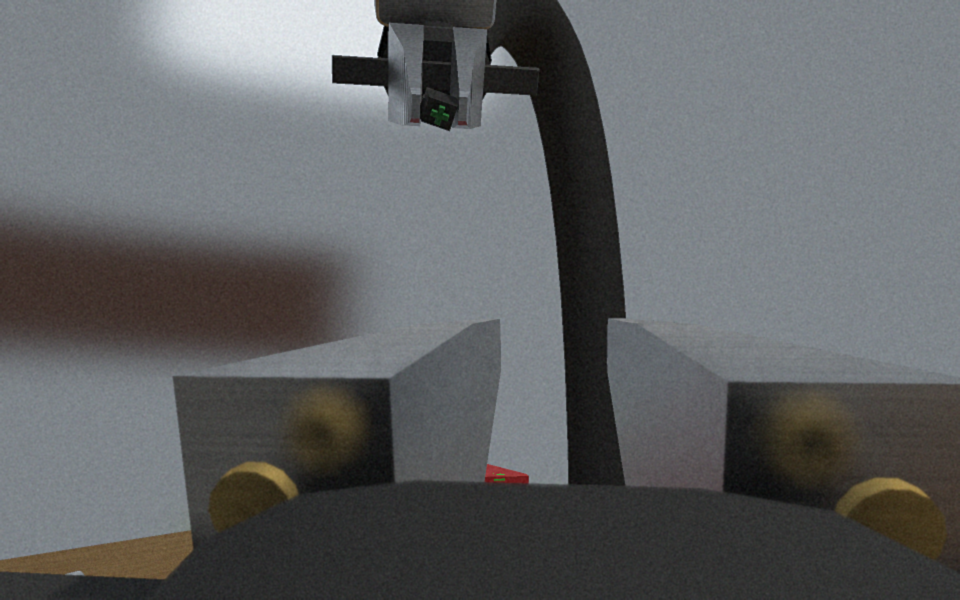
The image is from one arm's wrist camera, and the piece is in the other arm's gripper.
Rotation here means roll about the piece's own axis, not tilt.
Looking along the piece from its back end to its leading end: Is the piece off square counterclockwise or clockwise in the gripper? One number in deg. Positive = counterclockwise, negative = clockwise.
+15
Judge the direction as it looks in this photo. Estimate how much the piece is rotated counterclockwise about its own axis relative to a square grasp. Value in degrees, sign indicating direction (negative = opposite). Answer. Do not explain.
-15
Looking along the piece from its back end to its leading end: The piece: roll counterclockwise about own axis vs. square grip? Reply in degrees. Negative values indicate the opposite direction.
+15
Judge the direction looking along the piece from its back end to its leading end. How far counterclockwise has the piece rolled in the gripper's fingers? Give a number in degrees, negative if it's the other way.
+15
